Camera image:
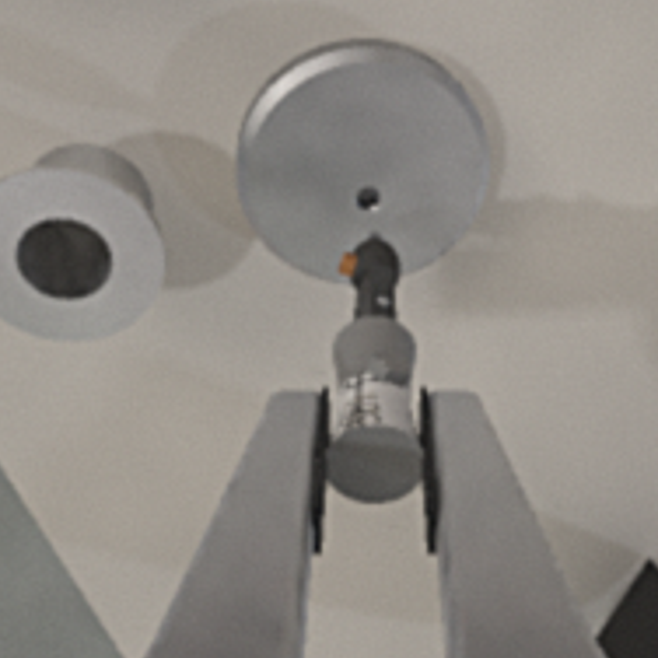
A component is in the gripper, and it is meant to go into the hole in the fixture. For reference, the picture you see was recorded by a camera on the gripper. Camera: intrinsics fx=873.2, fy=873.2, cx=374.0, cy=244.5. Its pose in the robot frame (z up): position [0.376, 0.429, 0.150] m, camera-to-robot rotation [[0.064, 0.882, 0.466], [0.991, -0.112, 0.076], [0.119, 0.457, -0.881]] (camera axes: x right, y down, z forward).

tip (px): [374, 241]
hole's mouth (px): [368, 198]
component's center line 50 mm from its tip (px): [374, 426]
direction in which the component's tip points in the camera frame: [0.00, -0.45, 0.89]
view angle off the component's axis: 27°
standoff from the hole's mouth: 0.0093 m
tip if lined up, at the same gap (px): [374, 221]
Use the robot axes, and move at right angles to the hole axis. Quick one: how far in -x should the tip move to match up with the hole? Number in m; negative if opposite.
0.0039
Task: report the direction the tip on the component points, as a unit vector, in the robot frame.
[0.01, 0.12, -0.99]
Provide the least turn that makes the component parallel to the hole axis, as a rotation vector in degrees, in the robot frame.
[-7, 1, 0]
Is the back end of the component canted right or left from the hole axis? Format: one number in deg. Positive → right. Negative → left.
-7
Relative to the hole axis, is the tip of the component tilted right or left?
right
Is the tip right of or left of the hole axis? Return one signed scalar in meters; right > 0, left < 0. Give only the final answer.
-0.0009
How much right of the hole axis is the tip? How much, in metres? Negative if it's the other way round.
-0.0009
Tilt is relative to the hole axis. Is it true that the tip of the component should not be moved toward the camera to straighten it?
No
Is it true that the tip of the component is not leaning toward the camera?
Yes
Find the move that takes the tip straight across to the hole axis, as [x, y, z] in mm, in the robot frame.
[-3.9, 0.3, 0.0]
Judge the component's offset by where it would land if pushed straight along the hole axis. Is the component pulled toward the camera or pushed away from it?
pushed
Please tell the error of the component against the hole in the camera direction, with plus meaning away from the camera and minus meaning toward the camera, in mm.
+3.8 mm
